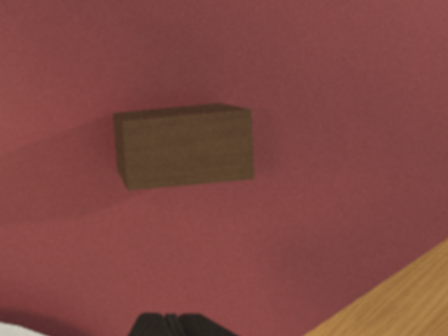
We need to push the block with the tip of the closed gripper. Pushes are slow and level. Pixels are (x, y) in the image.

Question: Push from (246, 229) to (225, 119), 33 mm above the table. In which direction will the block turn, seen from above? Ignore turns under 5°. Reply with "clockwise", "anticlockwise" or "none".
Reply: anticlockwise

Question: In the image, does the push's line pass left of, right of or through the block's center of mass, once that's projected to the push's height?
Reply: Right of it

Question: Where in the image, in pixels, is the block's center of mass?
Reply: (177, 143)

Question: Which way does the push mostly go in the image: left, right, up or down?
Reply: up
